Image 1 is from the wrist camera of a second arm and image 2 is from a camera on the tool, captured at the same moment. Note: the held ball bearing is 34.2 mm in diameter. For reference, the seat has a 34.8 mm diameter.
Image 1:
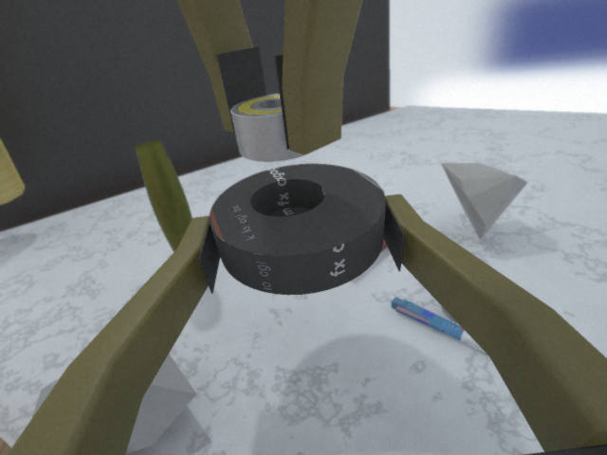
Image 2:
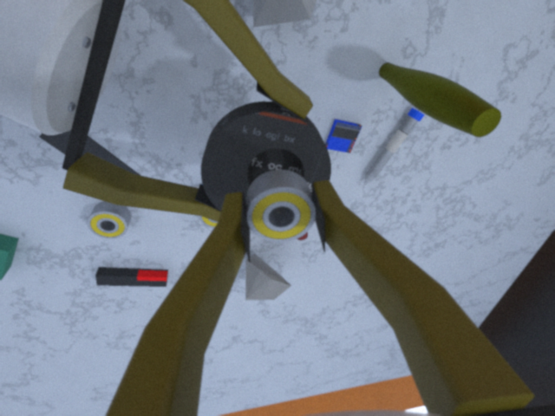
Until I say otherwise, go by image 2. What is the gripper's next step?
It's lined up and straight, so slide it straight in.
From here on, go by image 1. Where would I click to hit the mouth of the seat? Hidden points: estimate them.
[287, 196]
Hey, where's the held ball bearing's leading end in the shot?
[280, 145]
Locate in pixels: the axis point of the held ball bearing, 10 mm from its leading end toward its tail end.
[276, 121]
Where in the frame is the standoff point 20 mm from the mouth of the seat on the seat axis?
[281, 155]
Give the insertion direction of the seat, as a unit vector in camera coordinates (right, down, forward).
[0.10, 0.82, 0.57]
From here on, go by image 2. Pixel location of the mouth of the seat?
[275, 175]
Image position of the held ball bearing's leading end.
[278, 197]
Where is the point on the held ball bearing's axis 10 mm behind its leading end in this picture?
[280, 208]
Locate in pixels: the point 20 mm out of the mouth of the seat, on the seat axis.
[278, 193]
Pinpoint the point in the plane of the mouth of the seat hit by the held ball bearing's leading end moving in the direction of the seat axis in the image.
[275, 175]
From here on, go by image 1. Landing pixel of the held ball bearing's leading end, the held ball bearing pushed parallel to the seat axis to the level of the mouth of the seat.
[287, 196]
